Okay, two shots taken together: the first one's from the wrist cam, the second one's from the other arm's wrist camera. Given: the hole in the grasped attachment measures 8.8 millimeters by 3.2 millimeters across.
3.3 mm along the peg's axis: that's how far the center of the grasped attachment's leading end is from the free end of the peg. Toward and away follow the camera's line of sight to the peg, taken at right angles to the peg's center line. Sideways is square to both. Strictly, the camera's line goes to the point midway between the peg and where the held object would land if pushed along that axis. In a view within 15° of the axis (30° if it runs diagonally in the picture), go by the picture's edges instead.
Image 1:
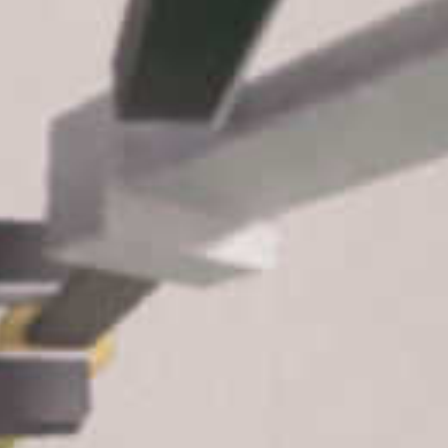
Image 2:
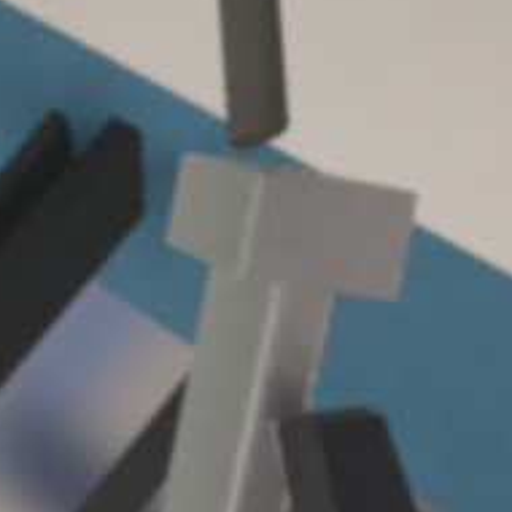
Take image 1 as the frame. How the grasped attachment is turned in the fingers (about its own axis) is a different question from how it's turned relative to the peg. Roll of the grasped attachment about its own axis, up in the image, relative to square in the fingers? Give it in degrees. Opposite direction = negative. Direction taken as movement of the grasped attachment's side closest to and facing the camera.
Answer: +4
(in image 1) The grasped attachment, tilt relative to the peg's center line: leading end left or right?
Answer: left
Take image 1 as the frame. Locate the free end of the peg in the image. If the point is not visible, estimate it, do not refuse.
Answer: (164, 231)
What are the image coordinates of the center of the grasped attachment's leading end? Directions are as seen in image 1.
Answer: (129, 206)
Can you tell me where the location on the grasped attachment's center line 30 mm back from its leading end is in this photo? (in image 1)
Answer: (415, 91)
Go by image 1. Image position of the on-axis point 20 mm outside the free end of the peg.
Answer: (277, 118)
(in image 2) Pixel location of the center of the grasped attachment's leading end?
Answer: (290, 170)
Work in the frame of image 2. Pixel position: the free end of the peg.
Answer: (258, 143)
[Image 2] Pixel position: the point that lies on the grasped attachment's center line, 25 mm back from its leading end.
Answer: (231, 456)
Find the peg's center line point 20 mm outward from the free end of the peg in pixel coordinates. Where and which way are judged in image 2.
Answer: (275, 373)
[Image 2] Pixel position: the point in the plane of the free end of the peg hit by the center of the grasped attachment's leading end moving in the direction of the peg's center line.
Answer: (287, 131)
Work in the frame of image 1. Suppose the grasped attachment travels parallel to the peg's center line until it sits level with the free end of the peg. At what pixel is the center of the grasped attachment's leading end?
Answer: (114, 222)
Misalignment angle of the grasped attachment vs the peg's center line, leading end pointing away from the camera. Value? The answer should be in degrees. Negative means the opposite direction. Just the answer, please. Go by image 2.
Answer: -11
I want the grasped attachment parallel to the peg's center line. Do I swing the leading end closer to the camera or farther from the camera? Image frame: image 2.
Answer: farther
